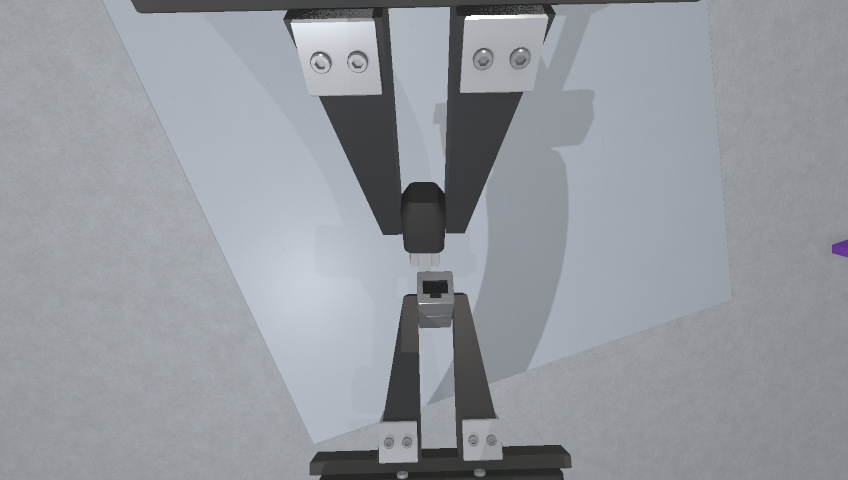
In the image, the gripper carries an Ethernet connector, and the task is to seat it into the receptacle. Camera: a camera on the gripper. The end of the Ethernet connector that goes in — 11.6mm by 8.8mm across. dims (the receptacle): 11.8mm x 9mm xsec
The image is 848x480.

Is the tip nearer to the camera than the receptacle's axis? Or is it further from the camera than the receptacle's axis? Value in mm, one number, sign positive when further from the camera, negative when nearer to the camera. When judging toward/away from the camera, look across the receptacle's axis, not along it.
-1
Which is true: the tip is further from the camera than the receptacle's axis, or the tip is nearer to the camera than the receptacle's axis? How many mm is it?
Nearer, 1 mm
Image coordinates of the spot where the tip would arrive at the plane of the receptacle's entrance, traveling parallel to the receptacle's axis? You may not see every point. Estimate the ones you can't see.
[425, 288]
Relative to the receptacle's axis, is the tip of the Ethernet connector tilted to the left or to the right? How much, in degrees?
Right, 1°
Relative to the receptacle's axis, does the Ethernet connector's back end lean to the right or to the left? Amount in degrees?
Left, 1°
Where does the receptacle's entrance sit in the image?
[435, 286]
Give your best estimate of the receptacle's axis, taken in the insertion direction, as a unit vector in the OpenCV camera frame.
[0.01, 0.52, 0.86]
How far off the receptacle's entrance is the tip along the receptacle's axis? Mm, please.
28 mm
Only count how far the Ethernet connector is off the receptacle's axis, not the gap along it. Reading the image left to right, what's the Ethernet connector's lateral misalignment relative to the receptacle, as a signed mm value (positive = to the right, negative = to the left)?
-5 mm
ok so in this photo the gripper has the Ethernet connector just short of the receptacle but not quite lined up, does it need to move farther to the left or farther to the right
farther to the right
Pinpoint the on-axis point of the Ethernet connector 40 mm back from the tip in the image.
[422, 194]
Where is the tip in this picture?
[424, 260]
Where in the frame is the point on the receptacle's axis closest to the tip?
[436, 258]
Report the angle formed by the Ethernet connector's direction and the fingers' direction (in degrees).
4°
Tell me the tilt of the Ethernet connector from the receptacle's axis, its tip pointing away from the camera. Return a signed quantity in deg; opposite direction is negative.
-4
